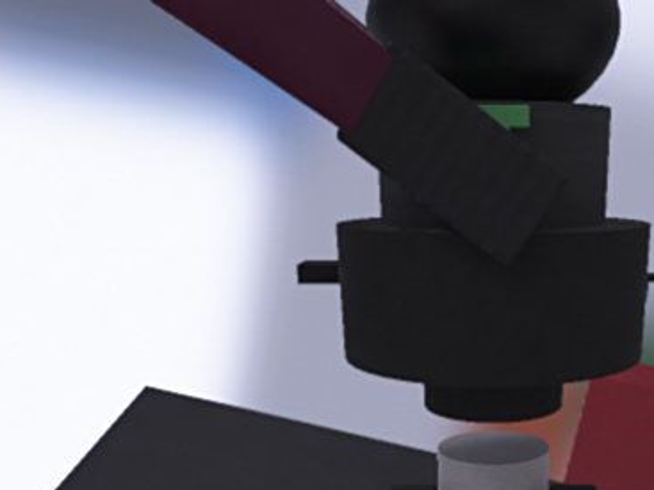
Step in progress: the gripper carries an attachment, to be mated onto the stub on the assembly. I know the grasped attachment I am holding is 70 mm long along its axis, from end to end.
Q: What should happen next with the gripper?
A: It's lined up and straight, so push it straight on.
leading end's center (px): (493, 404)
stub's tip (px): (493, 446)
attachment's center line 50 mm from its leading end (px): (493, 92)
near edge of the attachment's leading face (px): (493, 423)
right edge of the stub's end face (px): (549, 446)
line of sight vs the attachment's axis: 75 degrees
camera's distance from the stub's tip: 15.6 cm
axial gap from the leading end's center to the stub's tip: 7.8 mm
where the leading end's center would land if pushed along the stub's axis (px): (493, 446)
